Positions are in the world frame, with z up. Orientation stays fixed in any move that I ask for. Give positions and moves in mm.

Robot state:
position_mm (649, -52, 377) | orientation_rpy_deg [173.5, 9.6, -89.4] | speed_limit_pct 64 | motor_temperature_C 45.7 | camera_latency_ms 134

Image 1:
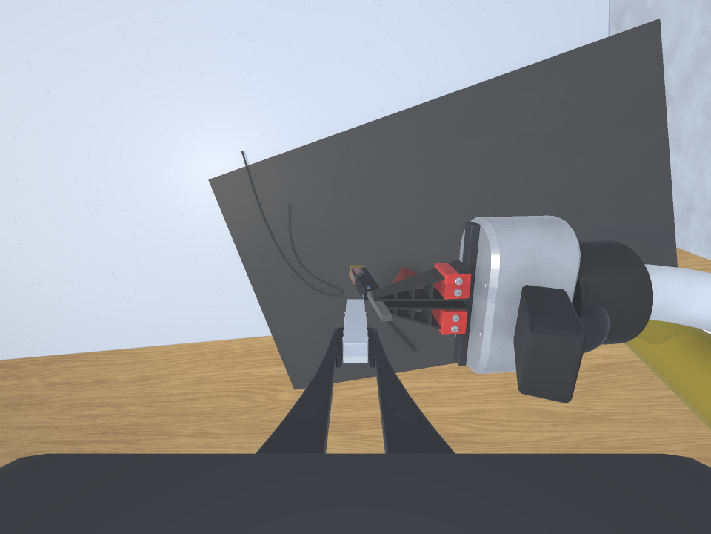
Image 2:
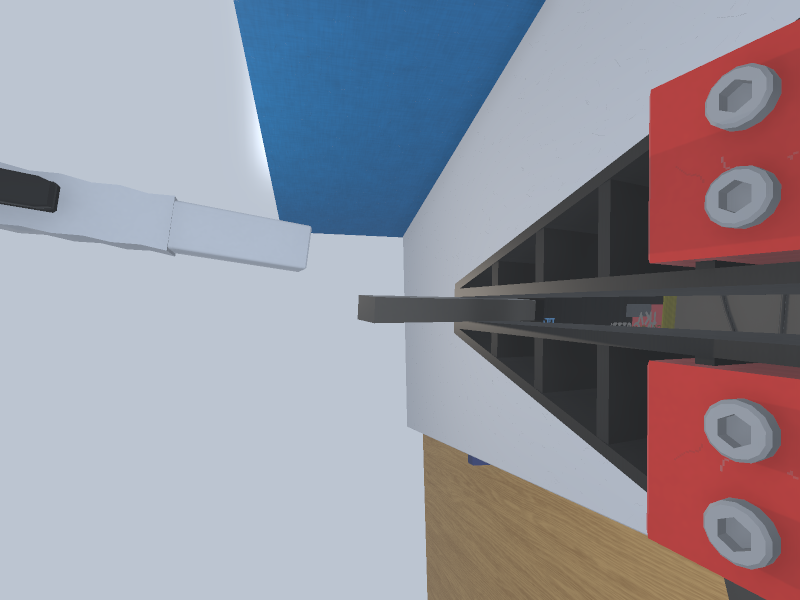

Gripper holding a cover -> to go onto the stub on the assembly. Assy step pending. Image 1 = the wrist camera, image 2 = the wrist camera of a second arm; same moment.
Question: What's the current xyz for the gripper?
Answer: (649, -52, 377)
